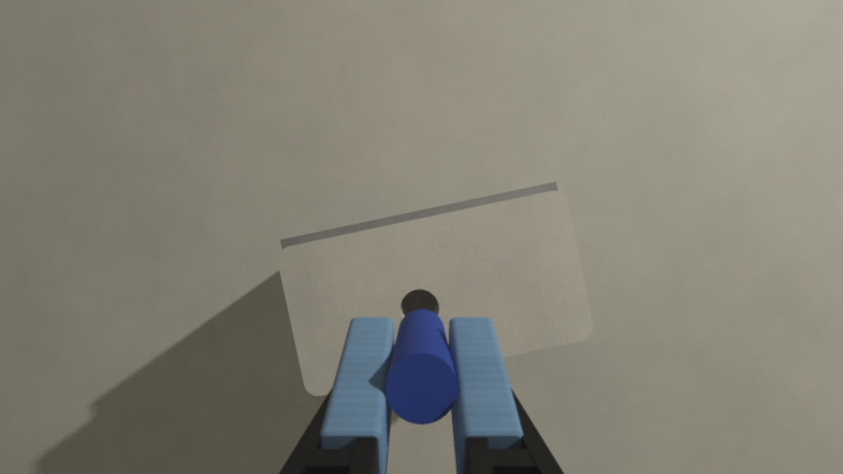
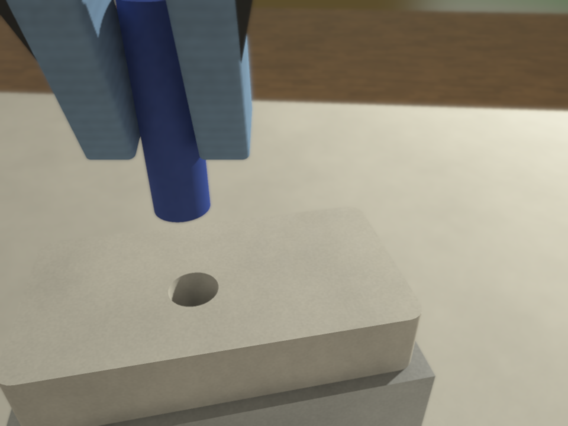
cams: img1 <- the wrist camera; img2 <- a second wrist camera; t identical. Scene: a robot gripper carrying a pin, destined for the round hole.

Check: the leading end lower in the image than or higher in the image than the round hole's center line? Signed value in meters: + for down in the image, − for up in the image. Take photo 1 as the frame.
0.0017
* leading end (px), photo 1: (421, 331)
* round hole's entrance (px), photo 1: (419, 308)
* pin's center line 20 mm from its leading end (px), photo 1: (421, 352)
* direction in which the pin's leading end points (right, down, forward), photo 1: [0.00, -0.01, 1.00]
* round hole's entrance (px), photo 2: (193, 288)
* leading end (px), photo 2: (182, 206)
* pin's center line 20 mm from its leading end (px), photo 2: (170, 122)
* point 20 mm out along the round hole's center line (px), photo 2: (184, 225)
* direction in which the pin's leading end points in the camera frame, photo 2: [0.00, 0.83, 0.56]
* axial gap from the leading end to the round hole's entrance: 0.0263 m
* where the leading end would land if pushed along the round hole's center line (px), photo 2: (194, 293)
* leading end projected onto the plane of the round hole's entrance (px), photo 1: (421, 313)
